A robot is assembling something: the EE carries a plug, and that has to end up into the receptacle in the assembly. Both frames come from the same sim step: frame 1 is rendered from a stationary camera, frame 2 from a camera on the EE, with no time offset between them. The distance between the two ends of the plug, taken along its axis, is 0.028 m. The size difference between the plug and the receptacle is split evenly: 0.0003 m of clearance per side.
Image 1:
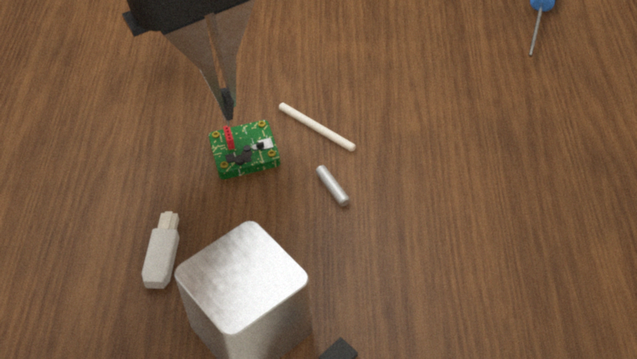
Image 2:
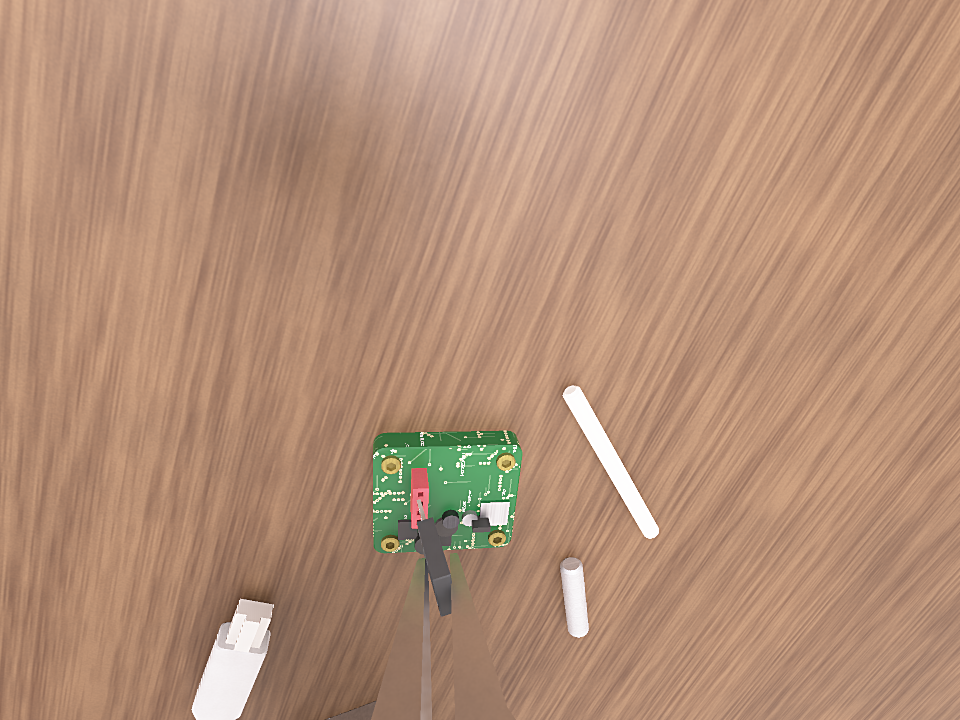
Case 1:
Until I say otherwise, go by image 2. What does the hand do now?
Tilt the plug's back end 8° left and 5° toward the camera, pivoting on its tip. Roll it 11° clockwise, as seen from its back end. Shift the plug 5 mm away from the camera. Then push it straight in.

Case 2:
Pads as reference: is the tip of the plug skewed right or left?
Left
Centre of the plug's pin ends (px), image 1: (225, 121)
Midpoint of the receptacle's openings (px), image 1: (228, 132)
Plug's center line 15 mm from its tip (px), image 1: (226, 107)
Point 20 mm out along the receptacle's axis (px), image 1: (224, 113)
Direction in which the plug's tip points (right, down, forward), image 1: [-0.13, 0.62, 0.78]
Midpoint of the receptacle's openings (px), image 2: (420, 508)
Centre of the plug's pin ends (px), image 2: (421, 513)
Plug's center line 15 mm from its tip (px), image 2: (433, 554)
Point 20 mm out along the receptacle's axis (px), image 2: (424, 558)
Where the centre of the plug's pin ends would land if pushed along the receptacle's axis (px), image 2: (420, 496)
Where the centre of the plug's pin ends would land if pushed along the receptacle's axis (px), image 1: (226, 128)

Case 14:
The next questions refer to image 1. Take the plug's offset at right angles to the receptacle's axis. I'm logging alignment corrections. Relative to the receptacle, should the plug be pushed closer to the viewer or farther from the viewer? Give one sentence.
It should be pushed closer to the viewer.
